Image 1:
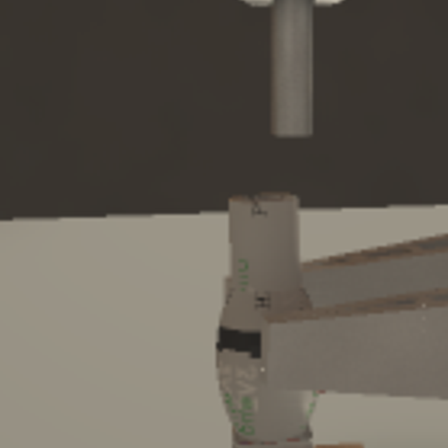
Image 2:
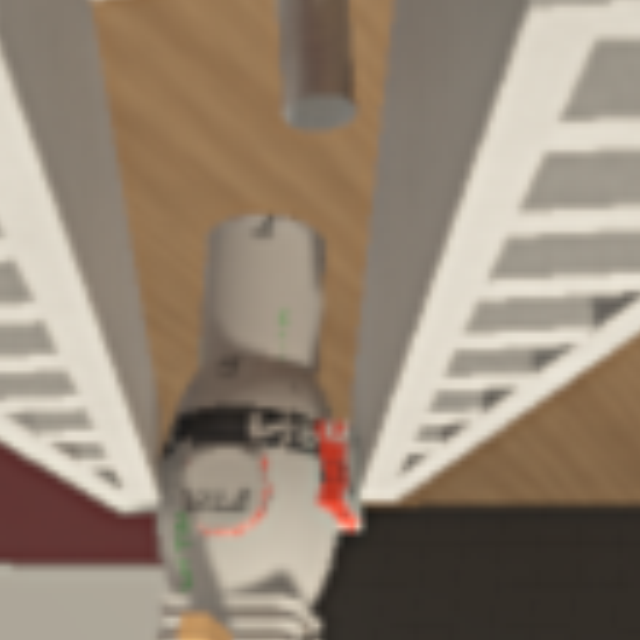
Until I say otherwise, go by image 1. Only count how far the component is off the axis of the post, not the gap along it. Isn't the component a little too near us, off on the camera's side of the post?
Yes
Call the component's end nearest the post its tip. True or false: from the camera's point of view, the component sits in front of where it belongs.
True
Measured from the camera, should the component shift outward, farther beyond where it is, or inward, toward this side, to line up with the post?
Outward
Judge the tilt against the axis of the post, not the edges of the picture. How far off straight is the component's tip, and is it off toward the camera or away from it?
6°, away from the camera
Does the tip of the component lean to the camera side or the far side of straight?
It leans to the far side, by 6°.
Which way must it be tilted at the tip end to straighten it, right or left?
right
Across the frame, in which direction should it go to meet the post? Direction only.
right
